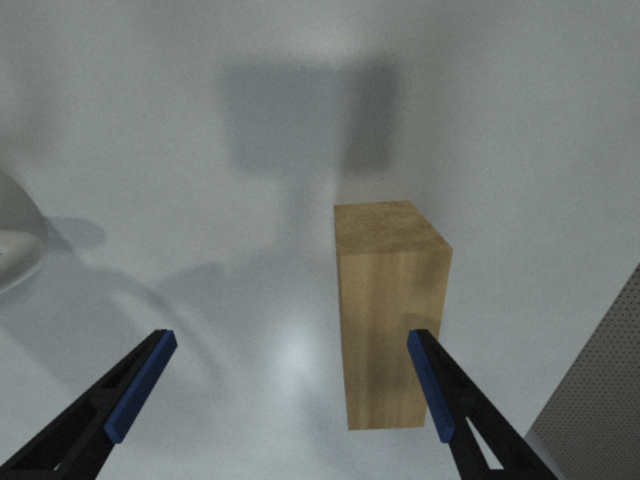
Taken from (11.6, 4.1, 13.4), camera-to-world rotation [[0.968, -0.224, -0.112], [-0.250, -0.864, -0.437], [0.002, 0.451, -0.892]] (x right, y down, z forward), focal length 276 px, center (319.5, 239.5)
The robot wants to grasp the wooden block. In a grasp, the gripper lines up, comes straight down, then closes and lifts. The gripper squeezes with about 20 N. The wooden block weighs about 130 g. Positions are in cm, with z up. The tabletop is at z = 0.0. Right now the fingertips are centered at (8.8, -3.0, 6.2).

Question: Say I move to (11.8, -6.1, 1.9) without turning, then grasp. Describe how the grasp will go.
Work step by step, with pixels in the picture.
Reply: Open fingertips: (293, 304) and (448, 304)
Their height above the table: 1.9 cm
Way in: clear.
The fingers overlap it by 3.3 cm from their tips.
Width at the pads: 3.8 cm
Once gripped, the pads press on it head-on.
Weight: about 130 g
Center of mass: (378, 315), 0.2 cm horizontally from the middle of where it's gripped
The pads can hold that.
Answer: It's held firmly, and lifts cleanly.
